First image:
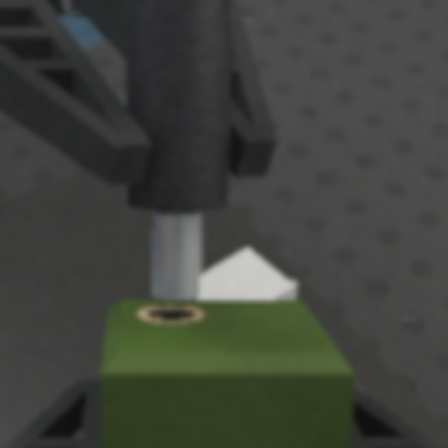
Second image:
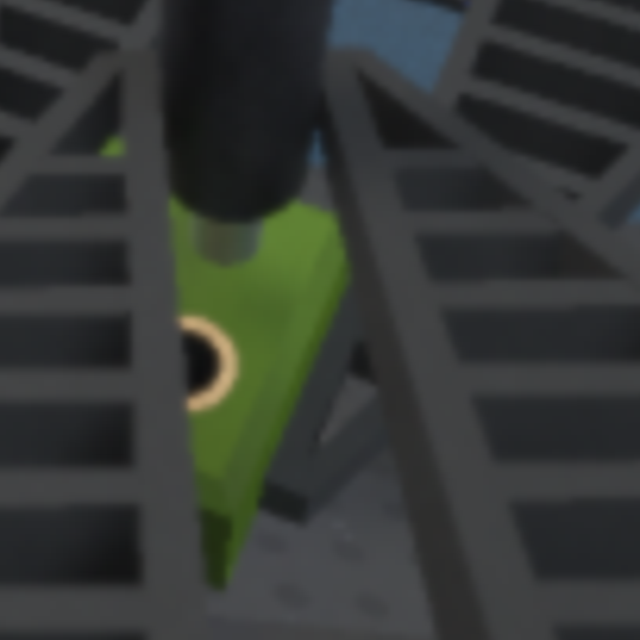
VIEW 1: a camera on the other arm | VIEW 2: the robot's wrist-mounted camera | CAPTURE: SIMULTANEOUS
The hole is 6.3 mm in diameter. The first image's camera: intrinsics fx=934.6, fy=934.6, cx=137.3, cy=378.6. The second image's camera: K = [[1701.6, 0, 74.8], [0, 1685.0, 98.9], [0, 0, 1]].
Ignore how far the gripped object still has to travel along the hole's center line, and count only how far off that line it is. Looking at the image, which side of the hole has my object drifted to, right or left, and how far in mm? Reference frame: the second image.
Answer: Right, 3 mm

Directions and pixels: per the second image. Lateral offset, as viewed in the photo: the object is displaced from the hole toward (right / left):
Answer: Right

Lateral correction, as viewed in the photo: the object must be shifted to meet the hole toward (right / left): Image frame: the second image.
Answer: Left

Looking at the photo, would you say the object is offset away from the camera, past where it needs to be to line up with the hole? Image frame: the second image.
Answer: Yes
